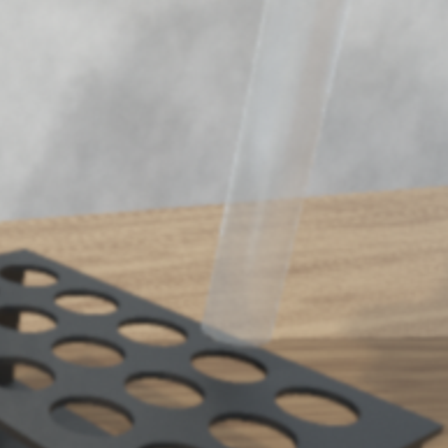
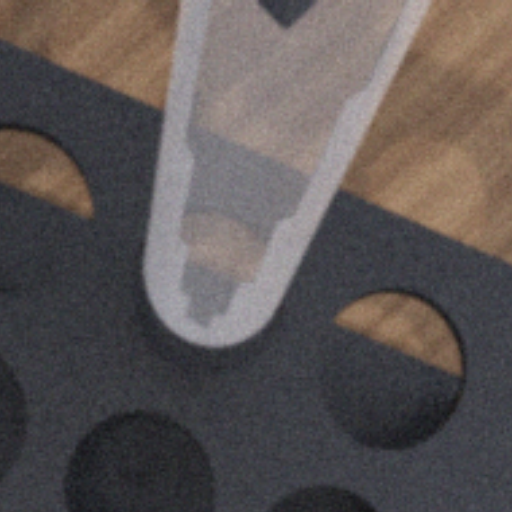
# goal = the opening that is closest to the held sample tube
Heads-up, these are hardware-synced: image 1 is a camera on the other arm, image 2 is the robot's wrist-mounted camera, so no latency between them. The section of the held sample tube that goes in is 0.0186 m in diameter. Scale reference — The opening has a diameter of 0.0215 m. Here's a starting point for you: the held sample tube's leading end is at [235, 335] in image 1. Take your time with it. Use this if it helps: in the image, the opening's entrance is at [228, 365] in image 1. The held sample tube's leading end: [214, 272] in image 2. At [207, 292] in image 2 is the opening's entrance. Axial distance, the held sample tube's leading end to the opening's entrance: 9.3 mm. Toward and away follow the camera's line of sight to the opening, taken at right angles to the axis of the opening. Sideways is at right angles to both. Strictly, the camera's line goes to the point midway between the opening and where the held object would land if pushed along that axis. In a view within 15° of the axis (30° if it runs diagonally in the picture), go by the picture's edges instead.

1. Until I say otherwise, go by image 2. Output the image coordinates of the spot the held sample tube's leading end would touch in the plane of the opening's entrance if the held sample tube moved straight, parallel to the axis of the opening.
[207, 292]

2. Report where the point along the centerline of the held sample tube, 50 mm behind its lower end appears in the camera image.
[263, 115]

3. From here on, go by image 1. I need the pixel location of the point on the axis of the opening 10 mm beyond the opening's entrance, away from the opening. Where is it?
[235, 332]

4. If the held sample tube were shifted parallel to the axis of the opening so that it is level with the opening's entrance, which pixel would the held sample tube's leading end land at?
[228, 365]

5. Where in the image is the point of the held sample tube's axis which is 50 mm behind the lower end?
[274, 156]

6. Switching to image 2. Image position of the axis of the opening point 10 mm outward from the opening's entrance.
[214, 269]

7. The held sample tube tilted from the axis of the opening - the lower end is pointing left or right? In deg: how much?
0°

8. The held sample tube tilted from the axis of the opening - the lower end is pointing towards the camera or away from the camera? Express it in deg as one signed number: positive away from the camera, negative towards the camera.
0
